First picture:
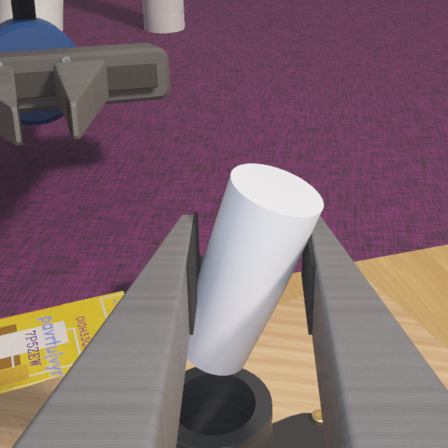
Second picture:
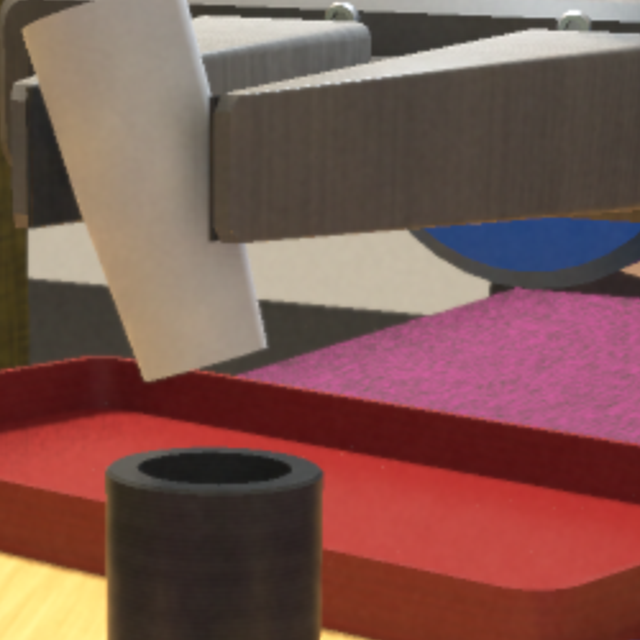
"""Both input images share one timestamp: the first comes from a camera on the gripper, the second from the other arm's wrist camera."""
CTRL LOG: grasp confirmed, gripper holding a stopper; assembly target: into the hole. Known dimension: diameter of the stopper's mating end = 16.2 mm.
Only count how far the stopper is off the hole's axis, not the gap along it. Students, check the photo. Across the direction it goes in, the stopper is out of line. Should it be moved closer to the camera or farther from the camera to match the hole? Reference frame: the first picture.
Closer
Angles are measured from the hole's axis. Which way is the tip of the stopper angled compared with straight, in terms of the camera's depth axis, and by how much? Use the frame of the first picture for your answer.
Away from the camera, 1.7°
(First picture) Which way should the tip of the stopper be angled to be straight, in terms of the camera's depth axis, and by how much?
Toward the camera, 1.7°
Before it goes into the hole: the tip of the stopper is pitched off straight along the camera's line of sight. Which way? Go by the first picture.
Away from the lens
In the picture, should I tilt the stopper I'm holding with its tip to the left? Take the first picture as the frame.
No
